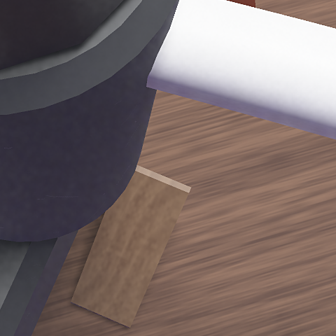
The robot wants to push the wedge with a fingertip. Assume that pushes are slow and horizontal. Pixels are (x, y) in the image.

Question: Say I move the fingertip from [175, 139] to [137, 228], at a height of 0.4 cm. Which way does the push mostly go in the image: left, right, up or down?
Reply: down

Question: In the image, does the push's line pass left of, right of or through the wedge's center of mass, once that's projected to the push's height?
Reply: Through it

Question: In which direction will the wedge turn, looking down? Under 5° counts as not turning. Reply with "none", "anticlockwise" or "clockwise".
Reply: none
